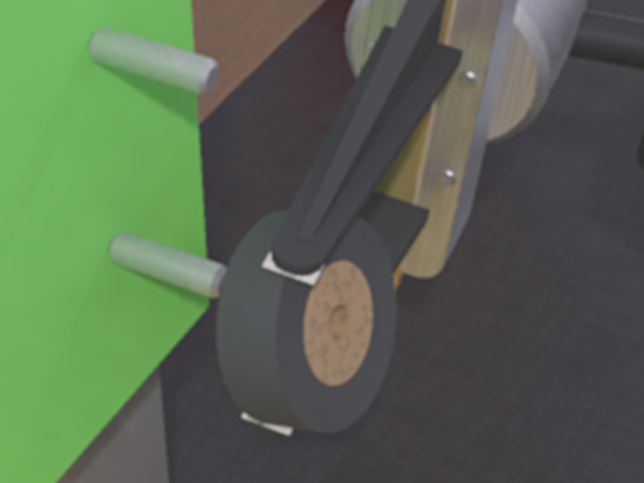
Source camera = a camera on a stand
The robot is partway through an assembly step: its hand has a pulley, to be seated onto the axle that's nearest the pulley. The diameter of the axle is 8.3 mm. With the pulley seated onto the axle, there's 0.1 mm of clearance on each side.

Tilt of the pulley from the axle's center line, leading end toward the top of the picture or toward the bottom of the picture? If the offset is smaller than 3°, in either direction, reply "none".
Down

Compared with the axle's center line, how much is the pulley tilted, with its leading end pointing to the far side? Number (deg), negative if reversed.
13

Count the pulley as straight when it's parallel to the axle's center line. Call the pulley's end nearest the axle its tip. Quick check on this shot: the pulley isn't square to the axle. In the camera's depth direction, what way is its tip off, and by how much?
Away from the camera, 13°

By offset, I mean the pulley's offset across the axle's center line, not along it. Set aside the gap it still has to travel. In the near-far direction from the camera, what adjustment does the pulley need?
Move it farther from the camera.

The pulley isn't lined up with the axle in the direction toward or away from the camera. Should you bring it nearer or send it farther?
Farther

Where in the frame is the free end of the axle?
(223, 283)

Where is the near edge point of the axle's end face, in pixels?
(219, 282)

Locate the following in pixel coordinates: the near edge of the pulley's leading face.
(216, 300)

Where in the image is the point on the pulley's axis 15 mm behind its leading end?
(331, 322)

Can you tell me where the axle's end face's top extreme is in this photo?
(227, 272)

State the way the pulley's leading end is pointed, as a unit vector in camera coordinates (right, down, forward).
[-0.84, -0.04, 0.54]

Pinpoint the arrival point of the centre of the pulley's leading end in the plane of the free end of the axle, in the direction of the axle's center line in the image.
(215, 294)

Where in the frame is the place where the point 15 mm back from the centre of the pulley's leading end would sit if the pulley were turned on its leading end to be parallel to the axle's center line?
(335, 336)

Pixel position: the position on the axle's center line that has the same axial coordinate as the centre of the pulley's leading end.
(287, 306)
